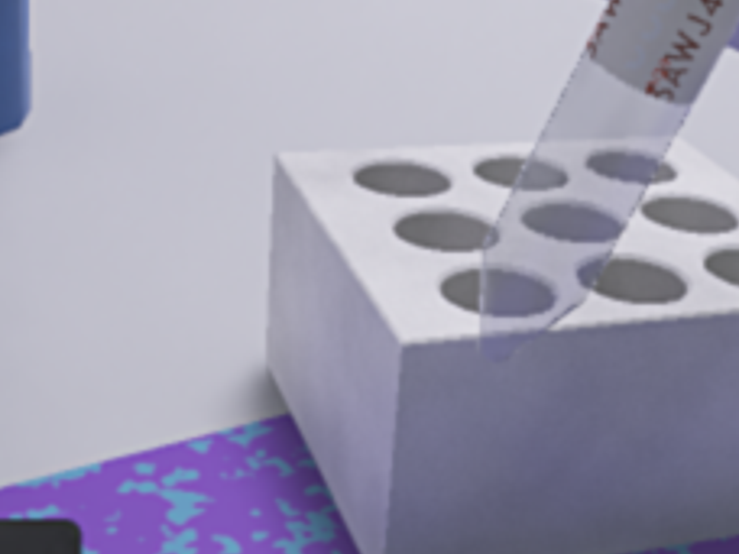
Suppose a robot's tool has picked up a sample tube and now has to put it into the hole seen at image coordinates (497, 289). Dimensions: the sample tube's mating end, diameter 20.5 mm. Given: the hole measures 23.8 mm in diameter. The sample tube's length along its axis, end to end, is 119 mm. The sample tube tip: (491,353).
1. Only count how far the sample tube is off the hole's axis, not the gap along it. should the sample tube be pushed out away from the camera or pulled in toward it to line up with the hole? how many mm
pushed out away from the camera, 33.2 mm
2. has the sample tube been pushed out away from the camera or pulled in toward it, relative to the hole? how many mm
pulled in toward the camera, 33.2 mm
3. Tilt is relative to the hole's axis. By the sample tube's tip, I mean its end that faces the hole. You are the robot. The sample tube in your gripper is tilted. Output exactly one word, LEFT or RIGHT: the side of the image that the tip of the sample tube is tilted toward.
LEFT
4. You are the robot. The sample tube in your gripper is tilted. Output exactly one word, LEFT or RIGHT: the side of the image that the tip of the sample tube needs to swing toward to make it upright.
RIGHT
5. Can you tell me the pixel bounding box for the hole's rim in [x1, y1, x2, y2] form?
[439, 264, 555, 315]
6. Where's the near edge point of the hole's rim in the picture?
(495,314)
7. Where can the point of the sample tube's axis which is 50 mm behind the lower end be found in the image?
(615,120)
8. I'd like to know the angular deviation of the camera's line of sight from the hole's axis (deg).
65 degrees
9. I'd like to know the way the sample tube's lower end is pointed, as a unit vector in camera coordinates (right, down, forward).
[-0.42, 0.82, 0.38]
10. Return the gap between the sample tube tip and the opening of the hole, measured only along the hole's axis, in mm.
2.7 mm
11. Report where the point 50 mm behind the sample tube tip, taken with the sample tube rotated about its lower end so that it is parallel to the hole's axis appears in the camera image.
(520,91)
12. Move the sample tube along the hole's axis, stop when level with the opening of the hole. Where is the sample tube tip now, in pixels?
(489,366)
